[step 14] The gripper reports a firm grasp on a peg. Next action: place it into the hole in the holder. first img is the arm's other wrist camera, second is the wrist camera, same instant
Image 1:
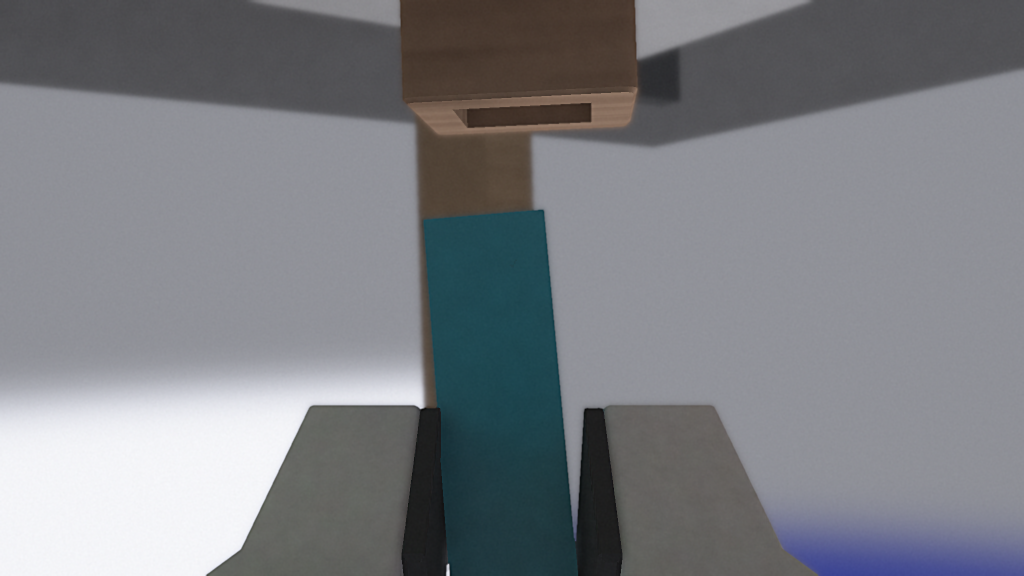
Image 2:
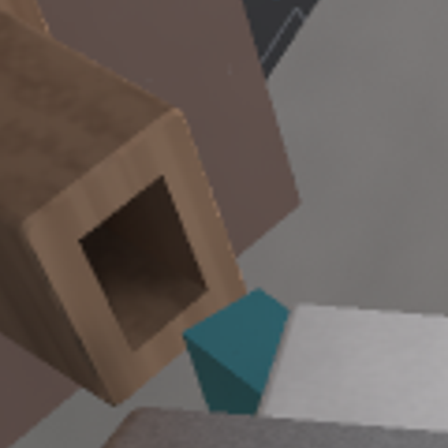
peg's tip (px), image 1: (485, 222)
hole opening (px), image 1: (525, 116)
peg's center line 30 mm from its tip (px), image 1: (512, 548)
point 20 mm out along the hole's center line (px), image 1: (531, 326)
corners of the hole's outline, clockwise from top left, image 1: (452, 109), (591, 102), (591, 122), (467, 128)
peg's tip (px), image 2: (237, 363)
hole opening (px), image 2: (147, 267)
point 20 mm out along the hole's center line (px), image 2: (323, 375)
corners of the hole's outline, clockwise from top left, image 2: (78, 240), (162, 174), (208, 290), (132, 353)
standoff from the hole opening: 10.0 mm
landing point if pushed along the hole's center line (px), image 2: (153, 310)
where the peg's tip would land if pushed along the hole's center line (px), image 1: (482, 115)

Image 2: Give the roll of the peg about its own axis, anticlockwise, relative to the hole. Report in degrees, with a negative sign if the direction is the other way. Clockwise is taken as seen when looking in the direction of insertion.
-5

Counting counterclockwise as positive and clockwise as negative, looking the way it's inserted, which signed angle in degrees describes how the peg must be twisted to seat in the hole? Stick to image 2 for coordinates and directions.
5°

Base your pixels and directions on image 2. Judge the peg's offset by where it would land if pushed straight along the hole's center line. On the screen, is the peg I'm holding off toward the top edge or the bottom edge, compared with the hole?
bottom

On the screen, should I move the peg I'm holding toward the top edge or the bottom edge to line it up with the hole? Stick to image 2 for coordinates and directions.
top

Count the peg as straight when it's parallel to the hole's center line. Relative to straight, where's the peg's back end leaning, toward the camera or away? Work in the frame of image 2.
It's leaning toward the camera.

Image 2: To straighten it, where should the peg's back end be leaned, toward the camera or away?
It should be leaned away from the camera.

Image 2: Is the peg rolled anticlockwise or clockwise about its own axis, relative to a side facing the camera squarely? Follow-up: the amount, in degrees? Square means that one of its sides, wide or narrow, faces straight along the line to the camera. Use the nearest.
clockwise, 28°

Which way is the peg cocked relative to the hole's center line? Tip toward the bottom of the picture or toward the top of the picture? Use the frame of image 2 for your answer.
up

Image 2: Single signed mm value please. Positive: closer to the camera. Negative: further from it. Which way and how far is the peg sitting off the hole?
-3.1

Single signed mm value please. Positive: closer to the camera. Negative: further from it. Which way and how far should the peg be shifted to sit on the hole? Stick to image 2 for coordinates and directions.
3.1

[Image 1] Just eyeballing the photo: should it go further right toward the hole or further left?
It should go further right.

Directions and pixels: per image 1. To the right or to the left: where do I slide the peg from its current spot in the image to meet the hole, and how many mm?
To the right, 4.1 mm

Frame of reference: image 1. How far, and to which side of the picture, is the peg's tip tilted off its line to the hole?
3° to the left
